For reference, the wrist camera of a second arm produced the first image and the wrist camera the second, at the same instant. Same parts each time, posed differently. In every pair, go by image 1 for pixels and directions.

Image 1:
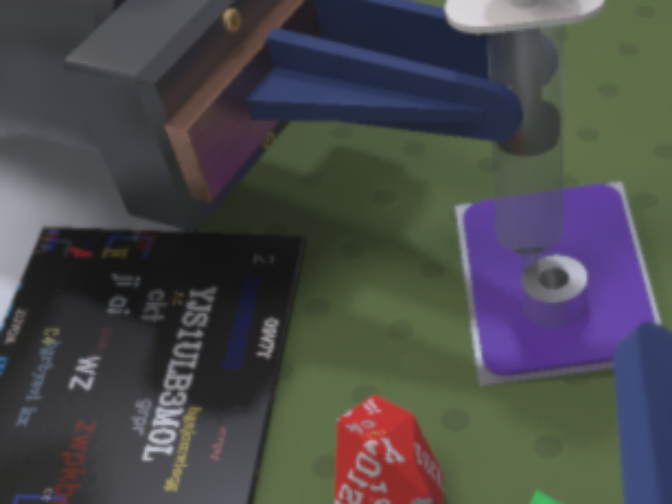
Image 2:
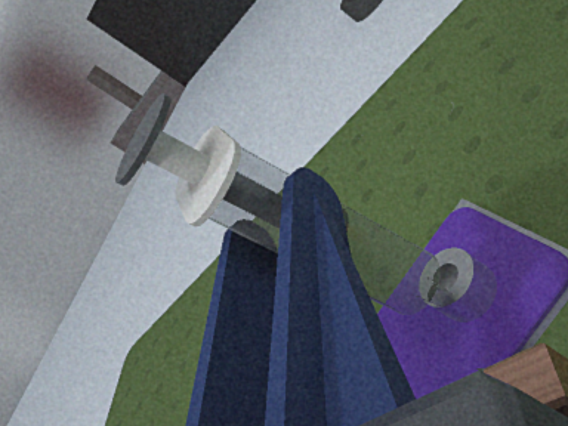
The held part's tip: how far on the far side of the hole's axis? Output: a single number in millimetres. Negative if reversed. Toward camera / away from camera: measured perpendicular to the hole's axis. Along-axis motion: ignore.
4.0

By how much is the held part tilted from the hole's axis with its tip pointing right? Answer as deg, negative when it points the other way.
-2
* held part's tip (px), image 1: (530, 268)
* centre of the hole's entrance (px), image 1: (554, 278)
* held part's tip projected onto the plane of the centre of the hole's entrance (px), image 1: (530, 269)

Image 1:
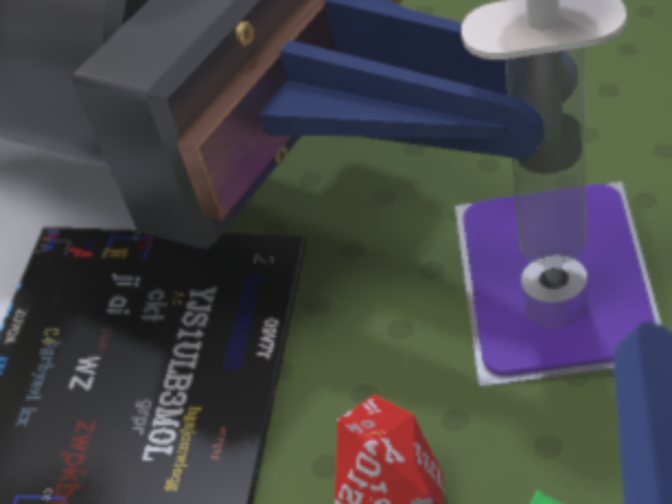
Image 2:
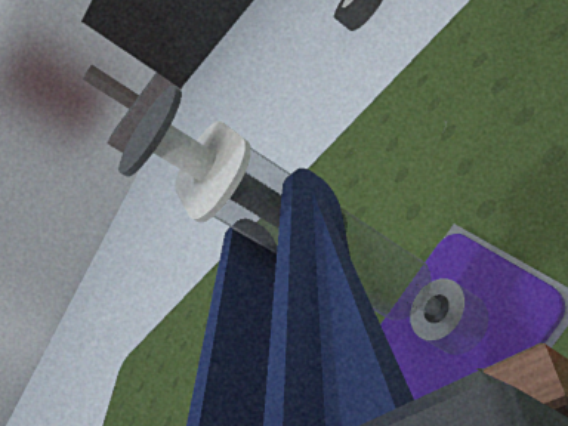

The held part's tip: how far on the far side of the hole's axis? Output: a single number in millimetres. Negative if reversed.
0.0

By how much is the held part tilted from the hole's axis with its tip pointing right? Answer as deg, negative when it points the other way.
0
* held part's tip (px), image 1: (553, 275)
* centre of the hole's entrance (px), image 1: (554, 278)
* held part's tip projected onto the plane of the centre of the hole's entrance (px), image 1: (554, 278)

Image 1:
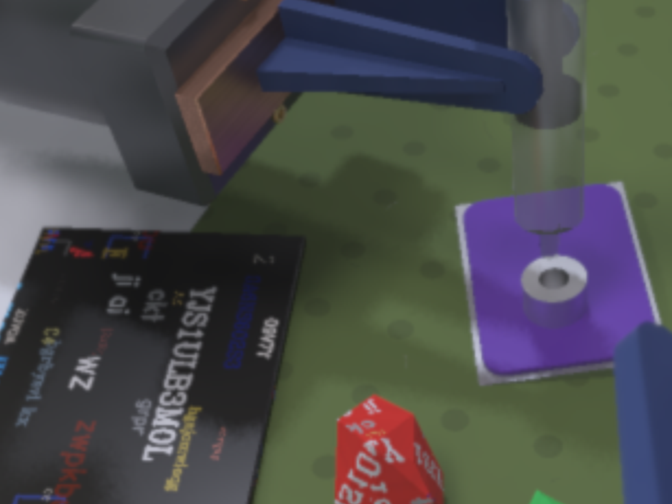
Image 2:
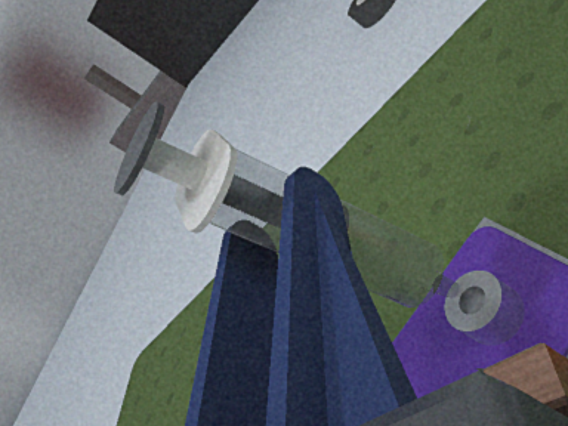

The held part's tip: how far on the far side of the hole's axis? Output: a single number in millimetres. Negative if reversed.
0.4

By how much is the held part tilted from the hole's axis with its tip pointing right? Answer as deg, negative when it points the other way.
-2
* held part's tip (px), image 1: (549, 254)
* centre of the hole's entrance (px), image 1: (554, 278)
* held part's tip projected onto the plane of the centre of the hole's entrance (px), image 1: (550, 277)

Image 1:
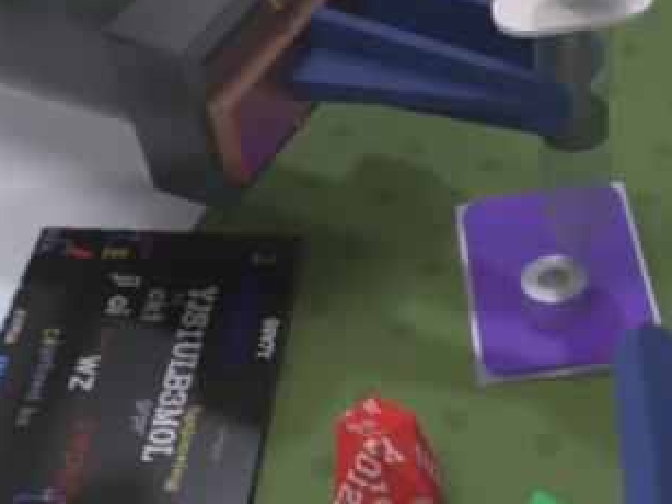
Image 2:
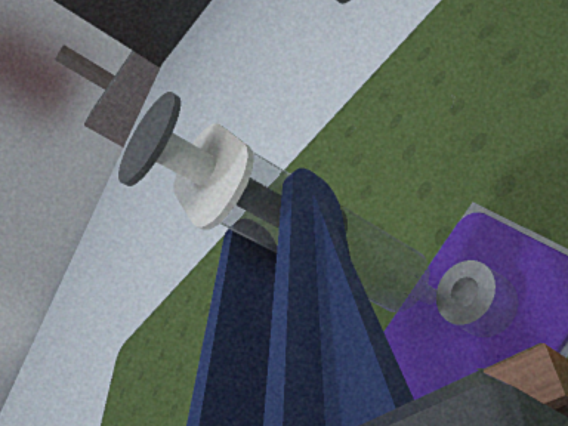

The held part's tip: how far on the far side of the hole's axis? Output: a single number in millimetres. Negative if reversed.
7.0

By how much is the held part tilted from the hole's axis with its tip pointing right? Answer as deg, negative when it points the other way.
0
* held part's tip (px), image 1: (577, 256)
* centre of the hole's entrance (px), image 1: (554, 278)
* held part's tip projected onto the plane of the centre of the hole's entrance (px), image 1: (577, 258)
